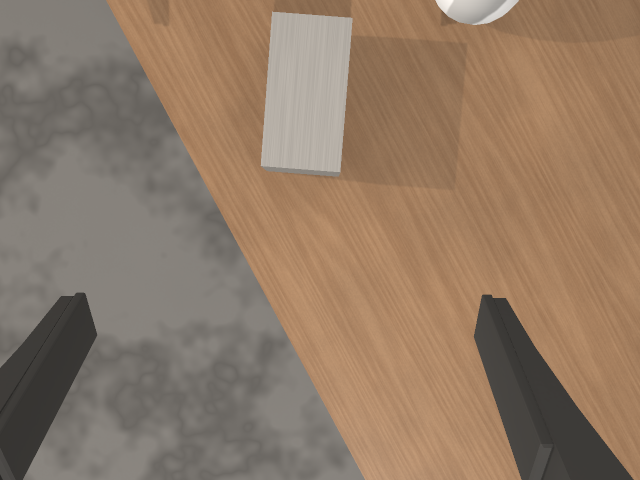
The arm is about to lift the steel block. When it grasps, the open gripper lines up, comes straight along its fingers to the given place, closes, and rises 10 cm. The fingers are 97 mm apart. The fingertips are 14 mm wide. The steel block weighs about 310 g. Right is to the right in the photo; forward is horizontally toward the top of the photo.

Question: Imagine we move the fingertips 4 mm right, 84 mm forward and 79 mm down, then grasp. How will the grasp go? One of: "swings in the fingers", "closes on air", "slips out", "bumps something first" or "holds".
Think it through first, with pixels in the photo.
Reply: Open fingertips: (185, 64) and (434, 64)
Their height above the table: 16 mm
Way in: clear.
The fingers overlap it by 11 mm from their tips.
Width at the pads: 31 mm
Once gripped, the pads press on it head-on.
Weight: about 310 g
Center of mass: (307, 98)
The pads can hold that.
Answer: holds

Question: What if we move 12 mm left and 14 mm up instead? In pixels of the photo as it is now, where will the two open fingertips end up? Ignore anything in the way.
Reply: (14, 324) and (442, 326)

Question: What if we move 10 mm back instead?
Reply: (92, 351) and (476, 352)

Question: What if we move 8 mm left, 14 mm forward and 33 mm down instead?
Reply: (109, 249) and (421, 250)

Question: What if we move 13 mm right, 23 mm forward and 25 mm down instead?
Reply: (169, 220) and (498, 221)
